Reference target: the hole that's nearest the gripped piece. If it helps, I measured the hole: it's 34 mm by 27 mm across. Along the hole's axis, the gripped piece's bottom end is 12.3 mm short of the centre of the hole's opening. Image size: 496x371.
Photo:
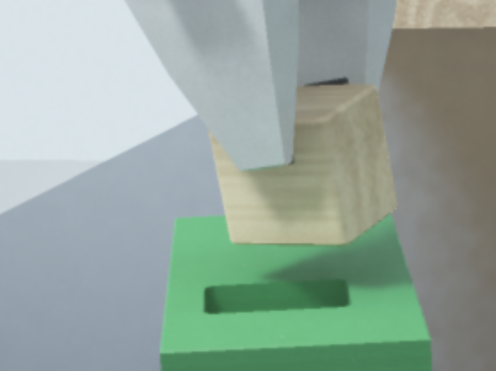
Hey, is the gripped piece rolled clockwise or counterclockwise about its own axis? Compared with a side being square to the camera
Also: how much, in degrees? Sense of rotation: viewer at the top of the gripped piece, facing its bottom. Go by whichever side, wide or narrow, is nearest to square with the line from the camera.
Clockwise, 33.9°
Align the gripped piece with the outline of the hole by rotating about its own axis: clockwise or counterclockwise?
Counterclockwise
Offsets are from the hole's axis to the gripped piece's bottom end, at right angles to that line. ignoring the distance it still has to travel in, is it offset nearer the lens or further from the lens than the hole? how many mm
further from the lens, 17 mm
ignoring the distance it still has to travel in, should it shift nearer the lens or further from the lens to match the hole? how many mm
nearer the lens, 17 mm
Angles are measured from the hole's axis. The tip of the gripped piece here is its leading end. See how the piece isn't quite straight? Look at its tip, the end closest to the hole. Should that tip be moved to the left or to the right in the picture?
Left
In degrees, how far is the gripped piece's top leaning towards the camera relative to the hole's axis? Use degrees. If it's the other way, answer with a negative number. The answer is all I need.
5.3
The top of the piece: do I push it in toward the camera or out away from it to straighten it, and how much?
Out away from the camera, 5.3 degrees
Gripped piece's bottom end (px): (314, 227)
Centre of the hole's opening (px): (276, 296)
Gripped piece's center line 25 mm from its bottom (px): (295, 128)
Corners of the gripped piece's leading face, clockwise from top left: (233, 244), (285, 208), (396, 209), (346, 246)
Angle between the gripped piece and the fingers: 11.3°
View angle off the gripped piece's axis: 72.1°
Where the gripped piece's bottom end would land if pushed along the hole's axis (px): (316, 276)
